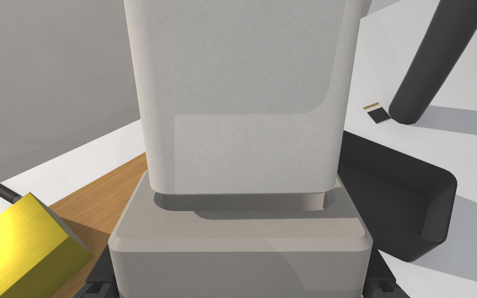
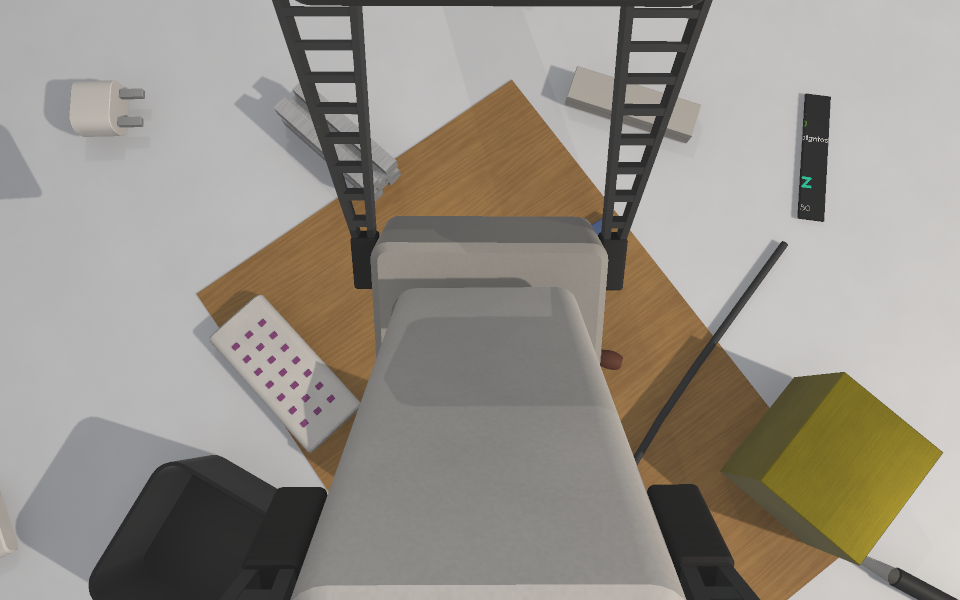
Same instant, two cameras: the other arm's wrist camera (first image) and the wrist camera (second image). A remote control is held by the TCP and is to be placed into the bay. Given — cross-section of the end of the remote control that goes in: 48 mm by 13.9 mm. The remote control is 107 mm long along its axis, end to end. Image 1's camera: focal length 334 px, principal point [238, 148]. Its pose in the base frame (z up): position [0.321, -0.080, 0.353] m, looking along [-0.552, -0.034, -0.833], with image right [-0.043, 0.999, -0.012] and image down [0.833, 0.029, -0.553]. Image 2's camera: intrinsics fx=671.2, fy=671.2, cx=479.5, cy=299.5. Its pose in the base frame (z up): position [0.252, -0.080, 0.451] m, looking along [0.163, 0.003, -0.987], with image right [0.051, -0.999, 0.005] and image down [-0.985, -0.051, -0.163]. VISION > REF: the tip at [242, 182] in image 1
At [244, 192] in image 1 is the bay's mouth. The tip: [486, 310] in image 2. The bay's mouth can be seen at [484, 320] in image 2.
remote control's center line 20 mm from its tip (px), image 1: [243, 111]
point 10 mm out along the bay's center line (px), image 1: [244, 162]
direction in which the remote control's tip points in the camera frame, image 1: [0.00, 0.89, 0.45]
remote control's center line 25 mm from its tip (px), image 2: [486, 349]
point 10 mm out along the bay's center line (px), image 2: [484, 335]
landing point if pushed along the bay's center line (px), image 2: [486, 300]
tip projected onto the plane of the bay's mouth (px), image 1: [242, 204]
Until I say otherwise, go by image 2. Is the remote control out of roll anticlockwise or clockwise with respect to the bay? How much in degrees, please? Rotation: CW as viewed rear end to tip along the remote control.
1 deg anticlockwise
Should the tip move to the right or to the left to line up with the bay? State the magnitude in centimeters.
0.1 cm left
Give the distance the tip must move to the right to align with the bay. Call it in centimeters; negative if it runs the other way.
-0.1
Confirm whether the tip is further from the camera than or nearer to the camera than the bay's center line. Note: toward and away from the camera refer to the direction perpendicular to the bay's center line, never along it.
nearer
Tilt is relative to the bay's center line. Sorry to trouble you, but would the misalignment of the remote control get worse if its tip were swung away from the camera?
Yes
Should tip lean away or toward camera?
toward
